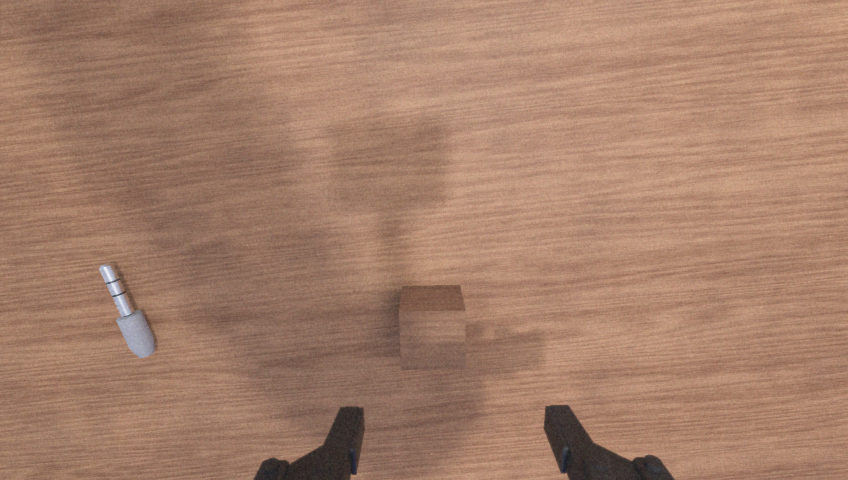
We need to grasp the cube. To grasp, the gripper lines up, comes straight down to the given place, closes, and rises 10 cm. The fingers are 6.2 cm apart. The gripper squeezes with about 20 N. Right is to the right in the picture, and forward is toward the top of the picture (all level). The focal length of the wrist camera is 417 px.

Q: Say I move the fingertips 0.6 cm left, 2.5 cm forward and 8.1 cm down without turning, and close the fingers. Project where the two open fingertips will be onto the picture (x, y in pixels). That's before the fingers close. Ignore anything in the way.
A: [371, 270] and [492, 269]

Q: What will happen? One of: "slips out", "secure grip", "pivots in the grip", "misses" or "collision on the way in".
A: misses
